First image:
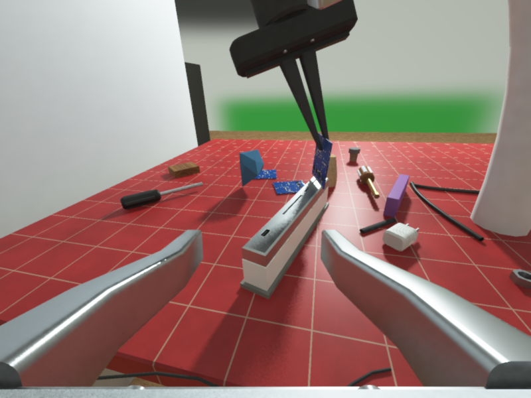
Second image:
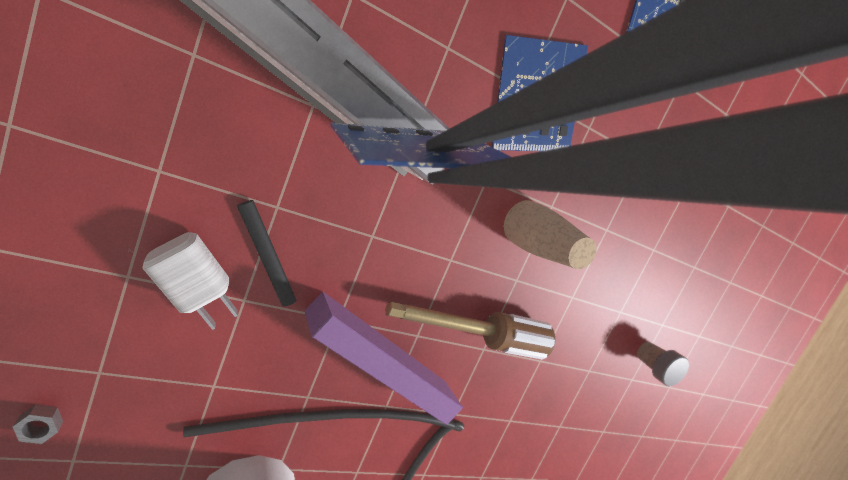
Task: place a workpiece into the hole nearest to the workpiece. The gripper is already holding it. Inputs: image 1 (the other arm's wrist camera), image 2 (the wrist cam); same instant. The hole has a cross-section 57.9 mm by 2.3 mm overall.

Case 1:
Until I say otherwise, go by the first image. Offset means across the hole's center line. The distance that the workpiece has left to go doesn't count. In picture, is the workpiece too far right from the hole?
Yes

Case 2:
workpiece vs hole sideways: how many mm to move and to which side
8.1 mm, left

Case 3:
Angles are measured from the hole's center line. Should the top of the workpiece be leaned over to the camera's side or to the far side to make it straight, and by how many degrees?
To the far side, 1.6 degrees.

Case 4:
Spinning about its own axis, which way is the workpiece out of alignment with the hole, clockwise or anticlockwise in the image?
It's out anticlockwise.

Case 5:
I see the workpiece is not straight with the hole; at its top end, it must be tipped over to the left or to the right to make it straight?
It must be tipped to the left.
